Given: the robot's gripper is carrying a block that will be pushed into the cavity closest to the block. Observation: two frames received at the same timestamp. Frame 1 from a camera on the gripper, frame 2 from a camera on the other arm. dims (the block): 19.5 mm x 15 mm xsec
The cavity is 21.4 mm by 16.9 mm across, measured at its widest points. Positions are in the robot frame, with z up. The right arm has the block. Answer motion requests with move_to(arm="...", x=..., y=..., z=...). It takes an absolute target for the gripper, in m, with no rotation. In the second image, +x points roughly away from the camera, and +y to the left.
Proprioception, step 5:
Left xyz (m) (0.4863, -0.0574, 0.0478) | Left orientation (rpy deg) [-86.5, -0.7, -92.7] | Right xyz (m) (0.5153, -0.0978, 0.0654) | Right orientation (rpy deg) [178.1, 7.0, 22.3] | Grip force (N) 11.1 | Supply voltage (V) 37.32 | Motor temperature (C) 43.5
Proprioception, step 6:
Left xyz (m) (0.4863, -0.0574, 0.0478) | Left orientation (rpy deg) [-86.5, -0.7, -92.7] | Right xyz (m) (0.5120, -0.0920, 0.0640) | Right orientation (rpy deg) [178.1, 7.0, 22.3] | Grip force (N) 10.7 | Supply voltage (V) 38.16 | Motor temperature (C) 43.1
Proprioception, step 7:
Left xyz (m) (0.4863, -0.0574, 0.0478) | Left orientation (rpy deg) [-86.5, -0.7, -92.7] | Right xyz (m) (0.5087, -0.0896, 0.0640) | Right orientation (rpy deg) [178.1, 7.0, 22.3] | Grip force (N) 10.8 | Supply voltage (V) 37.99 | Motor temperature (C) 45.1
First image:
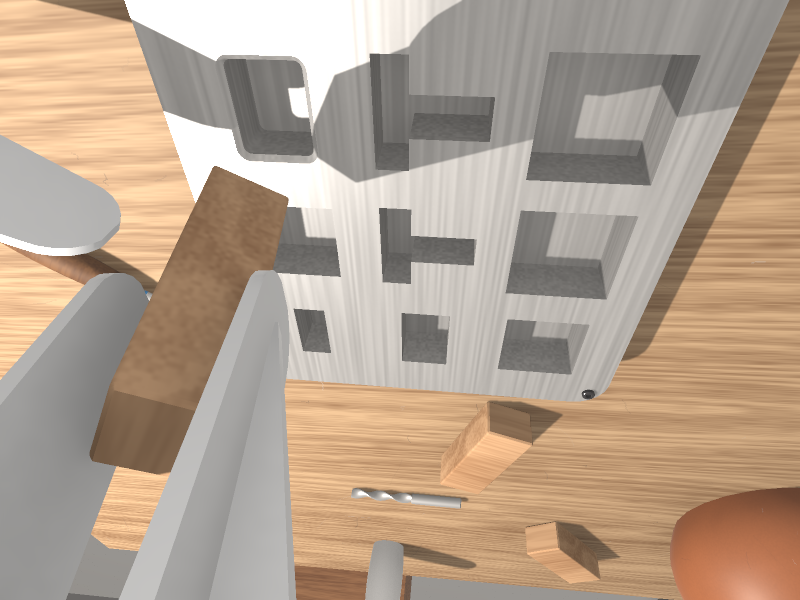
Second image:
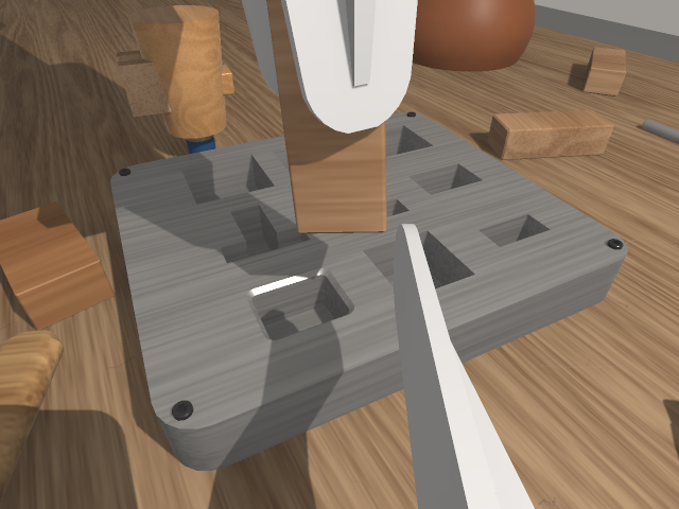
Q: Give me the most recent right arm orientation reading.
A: [178.1, 7.0, 22.3]
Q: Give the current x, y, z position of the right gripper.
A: (0.5087, -0.0896, 0.0640)
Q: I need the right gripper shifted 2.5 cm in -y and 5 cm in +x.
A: move_to(arm="right", x=0.5587, y=-0.1146, z=0.0640)
